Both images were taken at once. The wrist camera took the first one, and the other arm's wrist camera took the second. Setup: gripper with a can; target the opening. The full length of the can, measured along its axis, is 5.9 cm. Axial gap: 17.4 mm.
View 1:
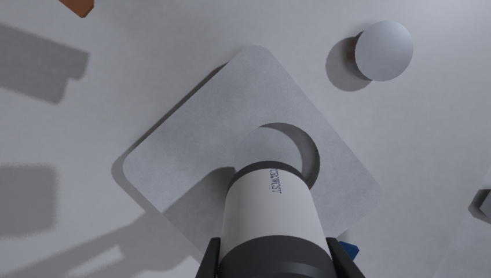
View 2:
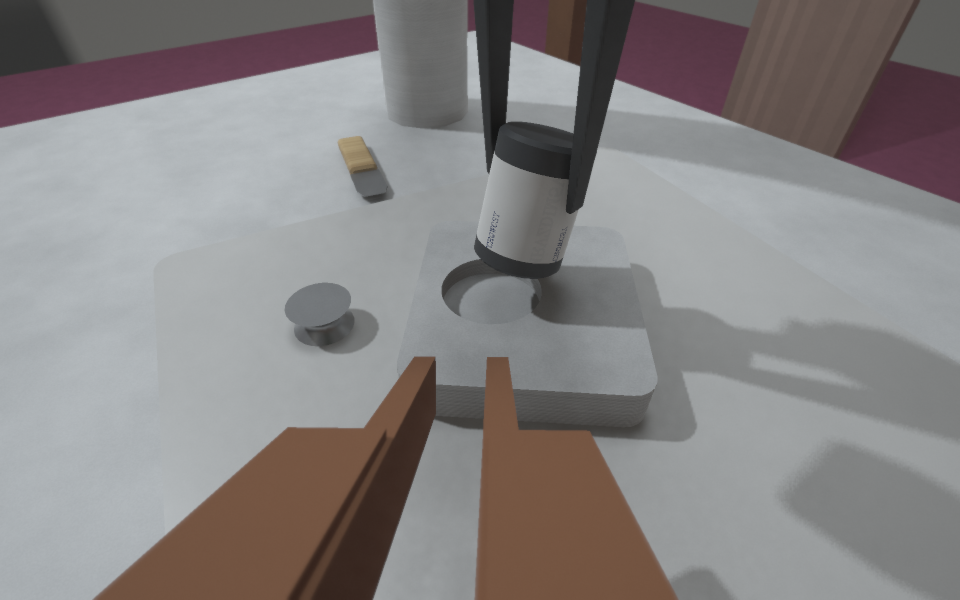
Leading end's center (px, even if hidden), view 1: (267, 192)
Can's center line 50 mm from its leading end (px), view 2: (543, 156)
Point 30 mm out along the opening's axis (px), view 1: (283, 183)
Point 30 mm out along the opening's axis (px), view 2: (492, 239)

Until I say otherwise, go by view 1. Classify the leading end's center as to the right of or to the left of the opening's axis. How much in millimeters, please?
Left, 9.1 mm

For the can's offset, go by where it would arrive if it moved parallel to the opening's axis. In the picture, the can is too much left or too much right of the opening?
Too much left
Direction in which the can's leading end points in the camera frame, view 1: [0.00, -0.46, 0.89]
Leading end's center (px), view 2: (516, 258)

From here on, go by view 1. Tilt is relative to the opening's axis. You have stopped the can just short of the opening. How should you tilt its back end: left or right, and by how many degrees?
Right, 4.1°
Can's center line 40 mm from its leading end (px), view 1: (273, 258)
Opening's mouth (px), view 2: (491, 288)
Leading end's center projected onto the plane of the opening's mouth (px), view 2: (514, 286)

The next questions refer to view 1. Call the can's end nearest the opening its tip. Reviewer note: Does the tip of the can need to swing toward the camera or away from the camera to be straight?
The tip needs to swing 15.9° away from the camera.
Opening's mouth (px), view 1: (277, 165)
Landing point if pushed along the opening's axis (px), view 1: (265, 181)
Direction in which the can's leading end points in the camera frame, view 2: [-0.20, 0.84, 0.50]

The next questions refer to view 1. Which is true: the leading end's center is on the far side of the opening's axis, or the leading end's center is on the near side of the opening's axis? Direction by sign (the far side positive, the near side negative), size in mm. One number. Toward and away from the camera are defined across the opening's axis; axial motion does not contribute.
7.9
